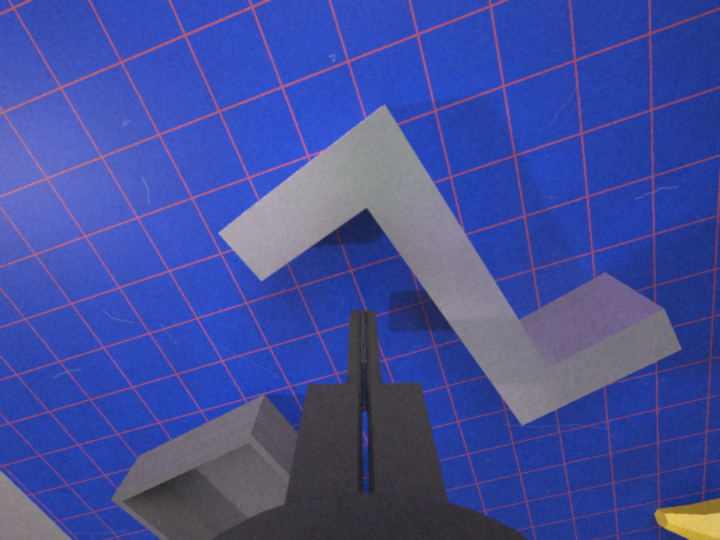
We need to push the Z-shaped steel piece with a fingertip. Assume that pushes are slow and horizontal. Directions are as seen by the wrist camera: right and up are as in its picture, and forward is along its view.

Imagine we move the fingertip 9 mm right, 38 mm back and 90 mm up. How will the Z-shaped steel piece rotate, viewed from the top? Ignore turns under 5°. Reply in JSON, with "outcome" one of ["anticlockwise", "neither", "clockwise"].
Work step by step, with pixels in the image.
The push goes from [363, 329] to [391, 84].
In the image, it goes mostly up.
The center of mass is at [454, 276].
The push's line passes left of the center of mass.
Pushing up, left of the center of mass, turns it clockwise.
Answer: {"outcome": "clockwise"}
